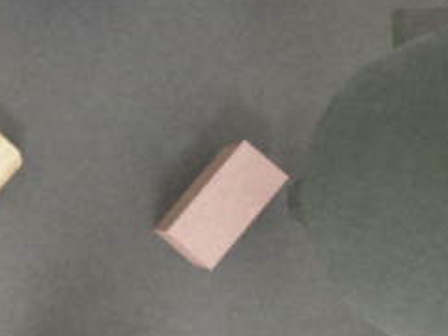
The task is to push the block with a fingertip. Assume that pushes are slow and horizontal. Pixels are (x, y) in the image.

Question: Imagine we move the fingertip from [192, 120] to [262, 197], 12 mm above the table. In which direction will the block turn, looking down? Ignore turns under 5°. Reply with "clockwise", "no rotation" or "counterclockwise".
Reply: clockwise
